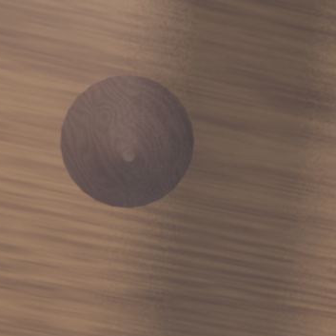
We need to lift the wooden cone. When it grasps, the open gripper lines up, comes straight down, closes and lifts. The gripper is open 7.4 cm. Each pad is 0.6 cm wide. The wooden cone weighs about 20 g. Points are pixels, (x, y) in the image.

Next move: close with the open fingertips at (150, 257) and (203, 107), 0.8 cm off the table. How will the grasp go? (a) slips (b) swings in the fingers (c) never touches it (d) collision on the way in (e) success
c
